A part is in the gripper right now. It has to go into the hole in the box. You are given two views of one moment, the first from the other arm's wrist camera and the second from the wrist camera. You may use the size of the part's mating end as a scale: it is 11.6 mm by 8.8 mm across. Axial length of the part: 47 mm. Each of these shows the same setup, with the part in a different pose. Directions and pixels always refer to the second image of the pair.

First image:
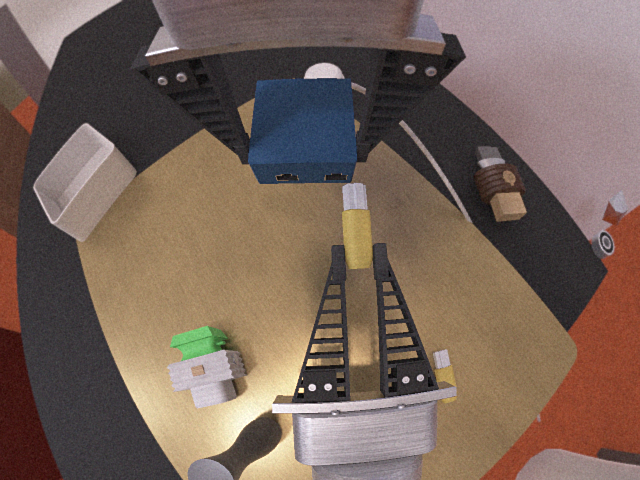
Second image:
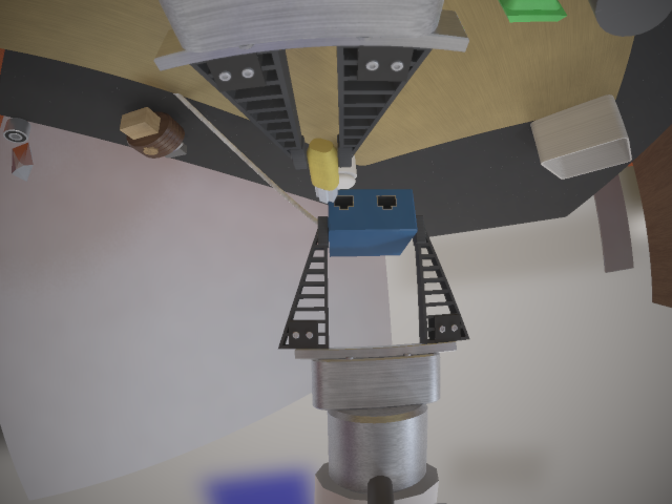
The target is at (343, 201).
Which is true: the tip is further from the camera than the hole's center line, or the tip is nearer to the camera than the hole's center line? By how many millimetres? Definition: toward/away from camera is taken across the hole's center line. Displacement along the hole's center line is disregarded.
Further, 1.9 mm
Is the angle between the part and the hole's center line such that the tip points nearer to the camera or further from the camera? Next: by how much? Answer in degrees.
Nearer, 6°
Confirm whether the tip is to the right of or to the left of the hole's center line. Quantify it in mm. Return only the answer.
Left, 10.4 mm
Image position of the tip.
(327, 195)

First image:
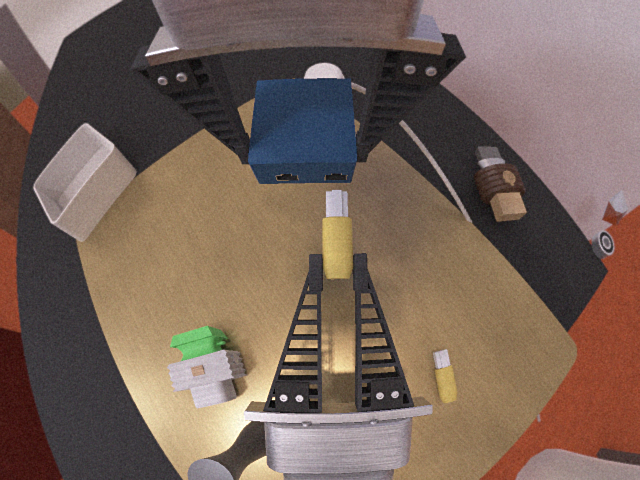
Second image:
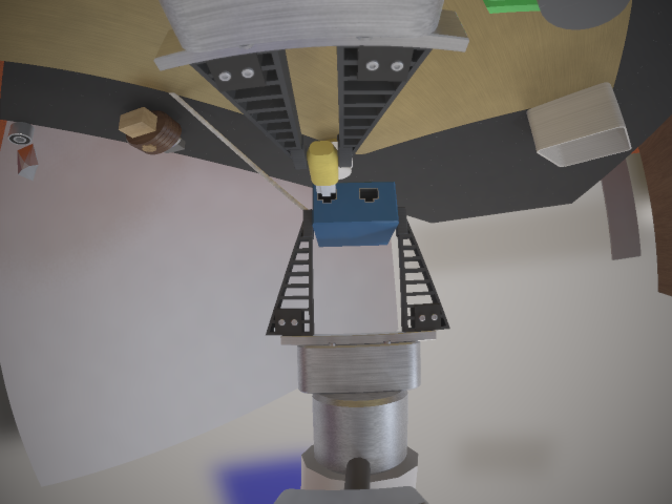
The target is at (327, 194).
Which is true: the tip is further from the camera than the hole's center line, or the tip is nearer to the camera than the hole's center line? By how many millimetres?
0.0 mm
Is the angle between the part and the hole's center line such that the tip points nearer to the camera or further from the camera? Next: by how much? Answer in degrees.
0°
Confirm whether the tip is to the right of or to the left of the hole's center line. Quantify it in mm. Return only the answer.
0.0 mm
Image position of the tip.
(326, 188)

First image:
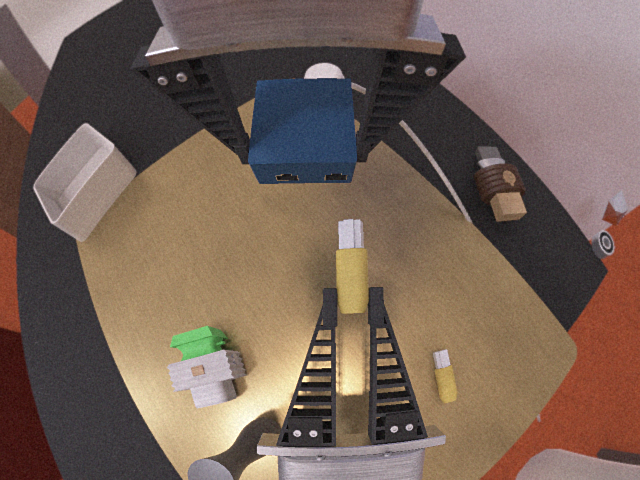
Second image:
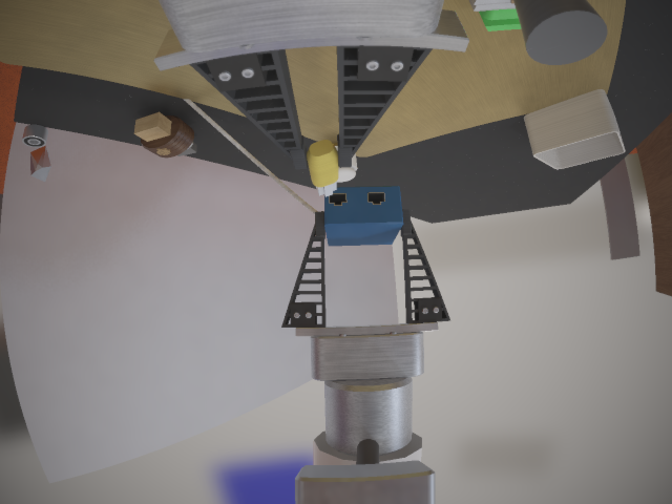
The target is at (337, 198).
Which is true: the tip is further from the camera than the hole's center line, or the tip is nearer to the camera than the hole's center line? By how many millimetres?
Nearer, 4.8 mm
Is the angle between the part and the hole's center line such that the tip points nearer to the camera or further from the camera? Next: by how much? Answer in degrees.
0°
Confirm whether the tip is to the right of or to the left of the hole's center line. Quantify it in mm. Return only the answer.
Left, 7.2 mm
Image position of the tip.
(326, 188)

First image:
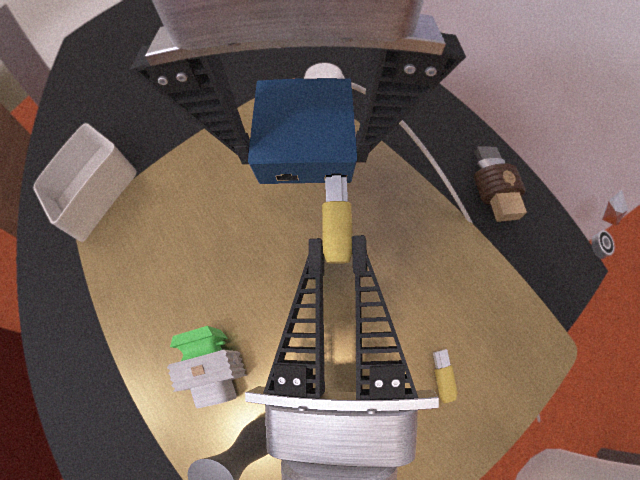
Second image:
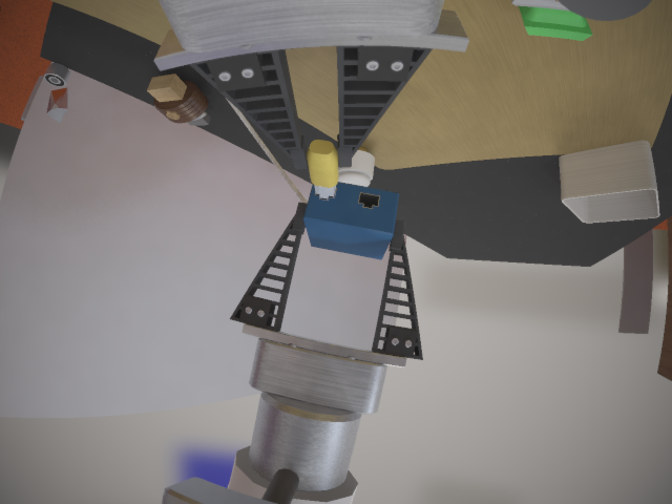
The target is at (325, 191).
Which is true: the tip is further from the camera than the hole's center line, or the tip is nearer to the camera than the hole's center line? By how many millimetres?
Further, 0.1 mm
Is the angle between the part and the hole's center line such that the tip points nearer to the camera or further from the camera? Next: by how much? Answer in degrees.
0°
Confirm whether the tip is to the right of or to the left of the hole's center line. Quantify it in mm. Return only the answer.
0.0 mm
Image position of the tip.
(325, 190)

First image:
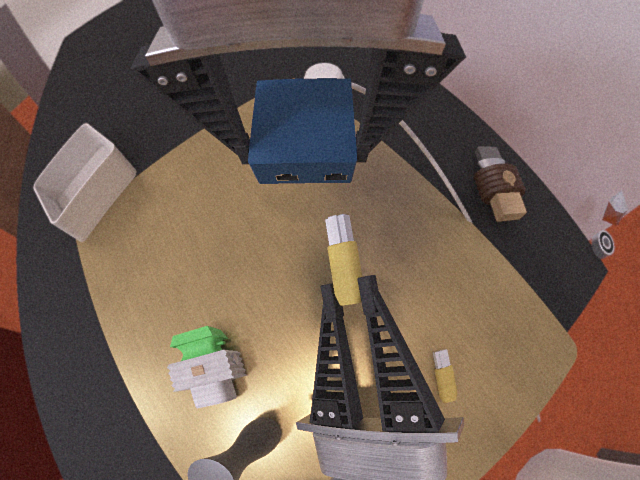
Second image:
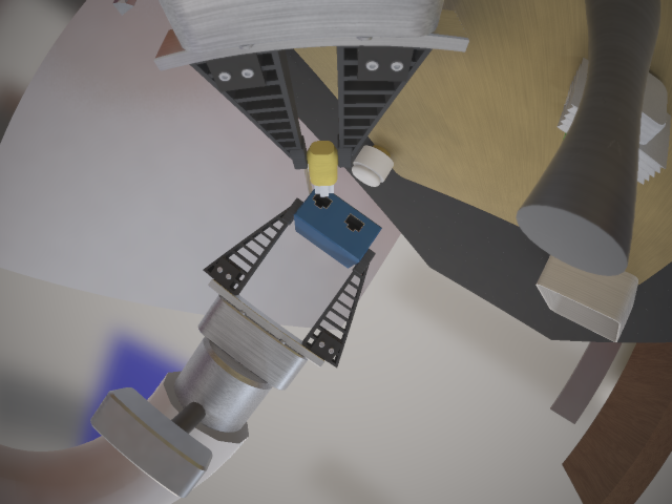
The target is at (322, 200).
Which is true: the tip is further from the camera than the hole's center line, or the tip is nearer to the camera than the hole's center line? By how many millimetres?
Further, 0.1 mm
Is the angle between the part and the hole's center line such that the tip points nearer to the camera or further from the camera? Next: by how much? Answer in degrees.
Nearer, 5°
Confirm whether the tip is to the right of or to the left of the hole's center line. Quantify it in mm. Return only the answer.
Left, 0.1 mm
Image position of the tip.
(324, 188)

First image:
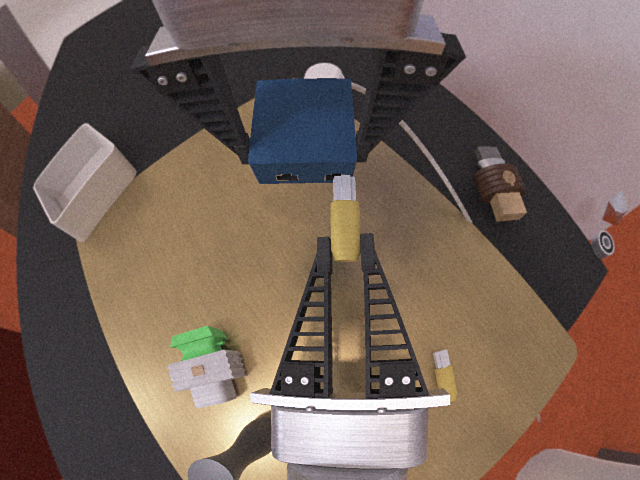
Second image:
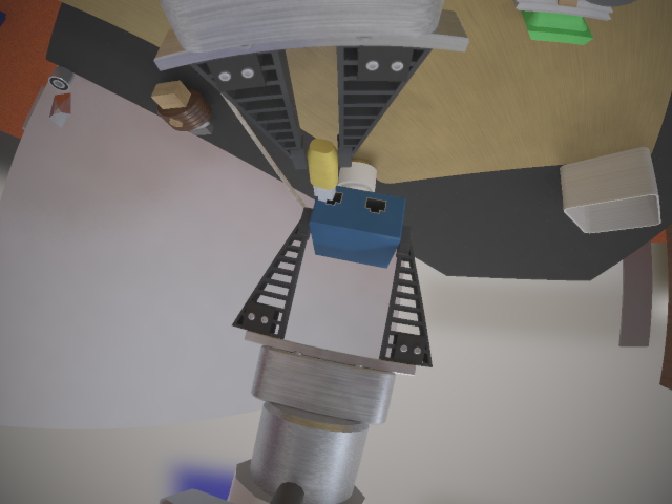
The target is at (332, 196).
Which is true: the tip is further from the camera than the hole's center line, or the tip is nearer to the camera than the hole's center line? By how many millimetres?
Further, 2.0 mm
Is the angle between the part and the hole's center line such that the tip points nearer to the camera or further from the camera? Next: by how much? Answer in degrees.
0°
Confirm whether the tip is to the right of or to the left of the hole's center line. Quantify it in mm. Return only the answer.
Left, 4.2 mm
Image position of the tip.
(325, 193)
